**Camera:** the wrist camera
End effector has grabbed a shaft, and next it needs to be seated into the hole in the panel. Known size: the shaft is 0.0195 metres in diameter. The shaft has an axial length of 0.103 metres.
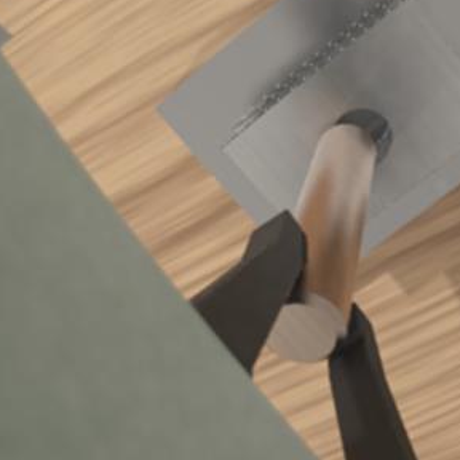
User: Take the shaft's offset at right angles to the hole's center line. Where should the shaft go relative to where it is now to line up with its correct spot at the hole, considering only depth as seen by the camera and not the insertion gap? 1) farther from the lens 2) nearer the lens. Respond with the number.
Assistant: 2
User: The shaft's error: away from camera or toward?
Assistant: Away from the camera.
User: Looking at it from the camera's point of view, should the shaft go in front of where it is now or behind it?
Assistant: front
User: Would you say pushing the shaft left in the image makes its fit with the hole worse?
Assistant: Yes
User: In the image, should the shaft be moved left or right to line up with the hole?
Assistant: Right
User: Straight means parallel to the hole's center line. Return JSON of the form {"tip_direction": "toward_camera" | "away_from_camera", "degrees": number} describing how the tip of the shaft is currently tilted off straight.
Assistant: {"tip_direction": "toward_camera", "degrees": 6.9}
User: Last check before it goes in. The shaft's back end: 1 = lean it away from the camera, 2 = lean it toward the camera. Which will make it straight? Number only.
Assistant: 2
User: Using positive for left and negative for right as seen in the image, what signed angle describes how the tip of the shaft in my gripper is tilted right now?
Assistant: -5.3°
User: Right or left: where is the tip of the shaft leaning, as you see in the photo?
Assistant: right
